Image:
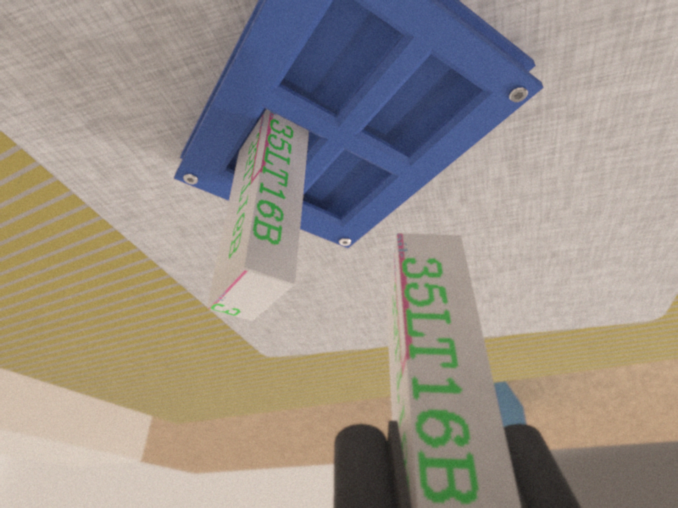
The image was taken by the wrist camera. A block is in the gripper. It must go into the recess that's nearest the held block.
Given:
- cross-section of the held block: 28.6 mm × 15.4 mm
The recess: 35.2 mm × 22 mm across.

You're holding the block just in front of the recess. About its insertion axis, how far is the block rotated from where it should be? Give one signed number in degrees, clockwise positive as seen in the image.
-33°
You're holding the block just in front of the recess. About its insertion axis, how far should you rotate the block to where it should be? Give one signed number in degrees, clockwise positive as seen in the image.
+33°
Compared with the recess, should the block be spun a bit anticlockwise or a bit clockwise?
clockwise
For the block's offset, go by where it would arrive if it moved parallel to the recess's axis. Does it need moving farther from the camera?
No.
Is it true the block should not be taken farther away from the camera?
Yes
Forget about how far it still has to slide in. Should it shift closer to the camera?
Yes
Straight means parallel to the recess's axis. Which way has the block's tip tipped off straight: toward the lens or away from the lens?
Away from the lens, by 10°.
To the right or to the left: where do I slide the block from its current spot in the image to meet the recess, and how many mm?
To the right, 4.2 mm
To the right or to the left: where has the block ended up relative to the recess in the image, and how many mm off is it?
To the left, 4.2 mm
